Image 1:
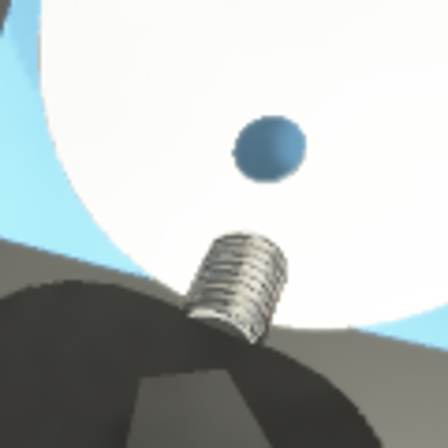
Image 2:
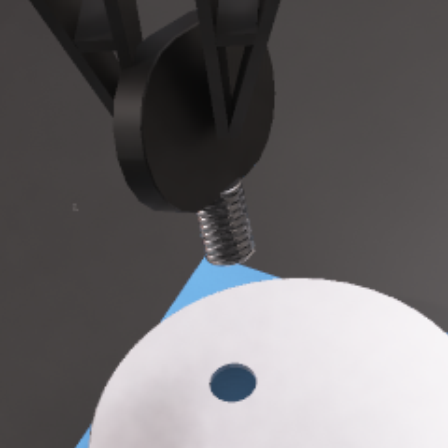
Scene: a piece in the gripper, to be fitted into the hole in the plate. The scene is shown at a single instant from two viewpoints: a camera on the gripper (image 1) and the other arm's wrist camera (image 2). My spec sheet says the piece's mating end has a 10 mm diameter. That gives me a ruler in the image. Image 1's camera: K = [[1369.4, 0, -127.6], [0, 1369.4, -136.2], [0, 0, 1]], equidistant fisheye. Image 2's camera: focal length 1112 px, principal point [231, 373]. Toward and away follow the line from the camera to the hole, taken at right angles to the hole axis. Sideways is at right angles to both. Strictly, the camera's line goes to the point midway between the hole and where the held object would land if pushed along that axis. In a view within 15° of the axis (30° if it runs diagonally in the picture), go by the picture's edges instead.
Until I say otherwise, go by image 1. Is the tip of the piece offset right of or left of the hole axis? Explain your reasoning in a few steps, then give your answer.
Leading end at [247, 262], hole at [270, 150]
Gap along the axis ≈ 33.3 mm
Pushed straight in, it lands at [217, 140]
Its miss has a component of 47.7 px left
Scale that way ≈ 7.5 px/mm
Offset = 47.7 / 7.5 = 6.4 mm
=> left

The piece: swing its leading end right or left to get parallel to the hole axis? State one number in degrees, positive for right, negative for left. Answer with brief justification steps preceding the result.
Leading end at [247, 262]
10 mm back along its center line: [224, 319]
If it were straight, that would be at [258, 309]
The difference has a component of 36.4 px left
At about 9.57 px/mm, that's 36.4 / 9.57 = 3.8 mm
Its rear end leans asin(3.8 / 10) = 22° that way, so its leading end points right
=> -22

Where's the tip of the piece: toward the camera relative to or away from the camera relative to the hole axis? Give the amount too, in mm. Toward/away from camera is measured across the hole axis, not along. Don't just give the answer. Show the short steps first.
Image 1: leading end at [247, 262], hole at [270, 150]
Image 2: leading end at [230, 255], hole at [233, 382]
Let g be the gap along the axis, d the offset away from image 1's camera, and s the offset to the right in image 1
s ≈ -6.4 mm
In image 1 it looks 11.1 mm out along the axis: 0.44 g + 0.9 d + 0.04 s = 11.1
In image 2 it looks 24.6 mm out along the axis: 0.58 g - 0.81 s = 24.6
Solving: g = 33.5 mm, d = -3.7 mm
=> toward, 3.7 mm

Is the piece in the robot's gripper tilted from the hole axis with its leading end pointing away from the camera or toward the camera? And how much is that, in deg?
toward, 3 deg
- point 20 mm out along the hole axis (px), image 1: [292, 218]
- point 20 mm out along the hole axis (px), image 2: [223, 325]
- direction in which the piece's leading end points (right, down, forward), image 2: [0.18, 0.83, 0.52]
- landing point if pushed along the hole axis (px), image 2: [245, 356]

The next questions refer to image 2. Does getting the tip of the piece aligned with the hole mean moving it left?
yes

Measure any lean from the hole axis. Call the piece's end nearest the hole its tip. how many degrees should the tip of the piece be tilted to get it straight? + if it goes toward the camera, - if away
-22°
